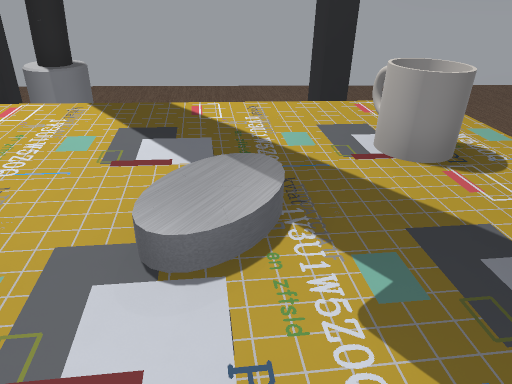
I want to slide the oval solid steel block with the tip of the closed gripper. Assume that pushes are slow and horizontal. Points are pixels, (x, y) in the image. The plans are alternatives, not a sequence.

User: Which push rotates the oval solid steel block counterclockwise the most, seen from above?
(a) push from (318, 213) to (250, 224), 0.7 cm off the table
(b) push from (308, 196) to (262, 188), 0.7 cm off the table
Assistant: (b)

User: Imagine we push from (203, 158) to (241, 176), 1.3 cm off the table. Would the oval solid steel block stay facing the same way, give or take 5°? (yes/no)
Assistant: no

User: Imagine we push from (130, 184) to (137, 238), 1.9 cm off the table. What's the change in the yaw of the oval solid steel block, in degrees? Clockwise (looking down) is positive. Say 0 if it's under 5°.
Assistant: -10

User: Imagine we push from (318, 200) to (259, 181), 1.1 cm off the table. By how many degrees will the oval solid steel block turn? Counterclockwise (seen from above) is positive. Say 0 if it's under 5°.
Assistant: 22

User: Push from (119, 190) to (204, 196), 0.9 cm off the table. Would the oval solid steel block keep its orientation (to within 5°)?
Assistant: No.
